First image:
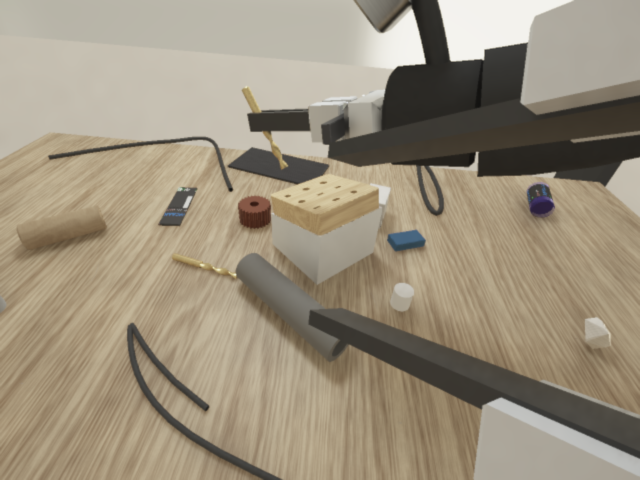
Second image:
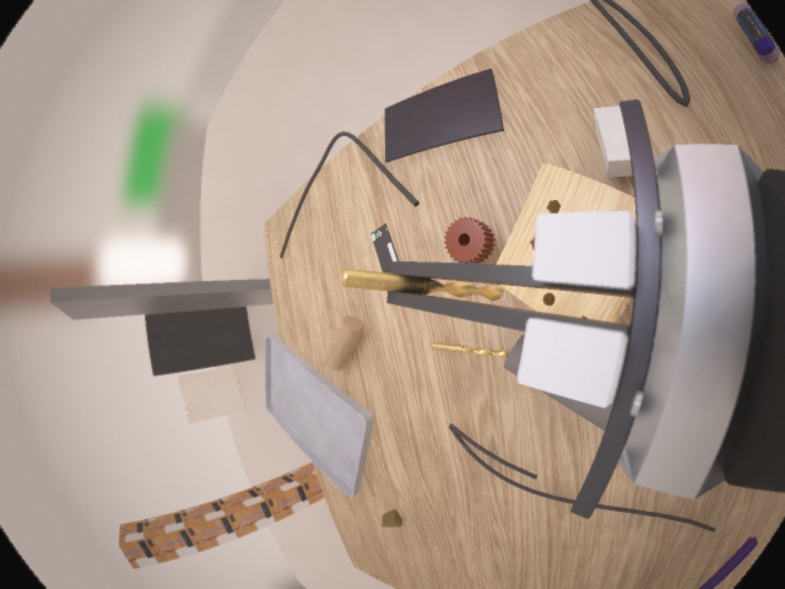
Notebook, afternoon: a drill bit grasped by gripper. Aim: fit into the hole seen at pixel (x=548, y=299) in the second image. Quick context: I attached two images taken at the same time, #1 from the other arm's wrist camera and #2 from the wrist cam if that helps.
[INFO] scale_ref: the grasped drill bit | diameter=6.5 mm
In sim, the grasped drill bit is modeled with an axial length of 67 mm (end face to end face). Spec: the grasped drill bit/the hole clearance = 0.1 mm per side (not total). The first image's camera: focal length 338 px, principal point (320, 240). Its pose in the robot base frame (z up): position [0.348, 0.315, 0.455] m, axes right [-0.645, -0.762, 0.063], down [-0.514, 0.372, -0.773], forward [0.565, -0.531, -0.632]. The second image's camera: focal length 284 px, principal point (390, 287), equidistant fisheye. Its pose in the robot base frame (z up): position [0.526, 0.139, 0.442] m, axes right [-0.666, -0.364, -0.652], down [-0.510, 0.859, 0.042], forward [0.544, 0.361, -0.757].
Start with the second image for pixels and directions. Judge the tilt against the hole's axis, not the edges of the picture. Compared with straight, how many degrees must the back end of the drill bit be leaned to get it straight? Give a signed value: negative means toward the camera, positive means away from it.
-21°
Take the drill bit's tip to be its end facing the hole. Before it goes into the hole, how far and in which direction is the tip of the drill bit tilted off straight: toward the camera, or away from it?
21° toward the camera
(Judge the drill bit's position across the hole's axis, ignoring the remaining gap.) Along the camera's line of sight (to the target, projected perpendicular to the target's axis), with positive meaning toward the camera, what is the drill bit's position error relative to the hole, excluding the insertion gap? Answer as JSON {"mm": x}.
{"mm": -11.9}
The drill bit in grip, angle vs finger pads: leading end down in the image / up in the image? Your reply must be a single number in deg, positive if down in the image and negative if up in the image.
-1
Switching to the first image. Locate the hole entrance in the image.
(301, 201)
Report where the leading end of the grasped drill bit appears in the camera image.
(284, 167)
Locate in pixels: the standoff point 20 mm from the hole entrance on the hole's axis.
(298, 179)
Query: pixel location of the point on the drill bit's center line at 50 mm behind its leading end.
(255, 109)
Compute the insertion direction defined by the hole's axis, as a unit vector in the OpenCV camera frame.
[0.09, 0.87, 0.48]
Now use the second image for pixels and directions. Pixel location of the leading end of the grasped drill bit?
(500, 294)
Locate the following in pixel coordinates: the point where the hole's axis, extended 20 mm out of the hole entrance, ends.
(533, 297)
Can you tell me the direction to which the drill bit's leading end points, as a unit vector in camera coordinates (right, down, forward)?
[0.96, 0.09, 0.27]
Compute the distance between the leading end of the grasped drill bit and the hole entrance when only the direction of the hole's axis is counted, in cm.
2.93 cm
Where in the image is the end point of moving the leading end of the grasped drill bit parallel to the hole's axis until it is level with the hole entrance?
(528, 297)
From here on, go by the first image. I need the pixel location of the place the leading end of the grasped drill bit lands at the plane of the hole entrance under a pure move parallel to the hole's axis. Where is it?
(289, 200)
